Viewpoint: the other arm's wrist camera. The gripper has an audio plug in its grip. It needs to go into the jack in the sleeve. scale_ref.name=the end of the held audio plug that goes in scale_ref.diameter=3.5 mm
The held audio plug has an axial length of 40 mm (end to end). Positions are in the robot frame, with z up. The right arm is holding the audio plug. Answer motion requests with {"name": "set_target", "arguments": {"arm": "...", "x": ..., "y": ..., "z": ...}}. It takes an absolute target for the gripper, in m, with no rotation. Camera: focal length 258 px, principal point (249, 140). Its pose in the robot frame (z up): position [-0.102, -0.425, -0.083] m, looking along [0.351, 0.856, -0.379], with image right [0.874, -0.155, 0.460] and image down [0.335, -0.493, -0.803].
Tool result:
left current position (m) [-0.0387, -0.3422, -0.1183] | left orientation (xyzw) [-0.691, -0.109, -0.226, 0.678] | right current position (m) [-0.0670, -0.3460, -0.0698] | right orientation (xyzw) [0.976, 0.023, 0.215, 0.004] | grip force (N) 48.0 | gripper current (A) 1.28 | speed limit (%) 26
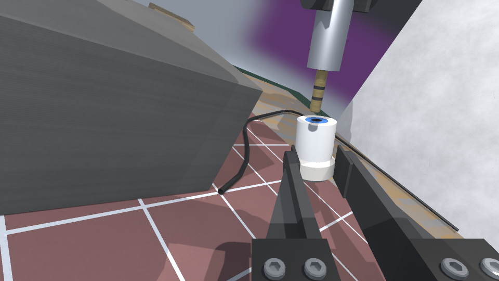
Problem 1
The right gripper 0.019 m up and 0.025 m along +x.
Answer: {"name": "set_target", "arguments": {"arm": "right", "x": -0.0420, "y": -0.3460, "z": -0.0508}}
